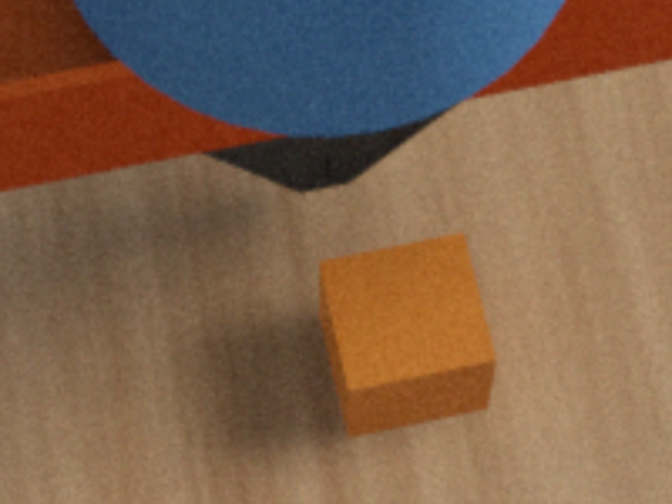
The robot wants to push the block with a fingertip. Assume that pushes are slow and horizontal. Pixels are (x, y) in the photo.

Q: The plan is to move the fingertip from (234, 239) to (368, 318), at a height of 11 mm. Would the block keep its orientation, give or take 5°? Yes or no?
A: Yes

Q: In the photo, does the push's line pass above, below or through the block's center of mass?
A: Through it

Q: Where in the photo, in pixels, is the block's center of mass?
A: (404, 336)
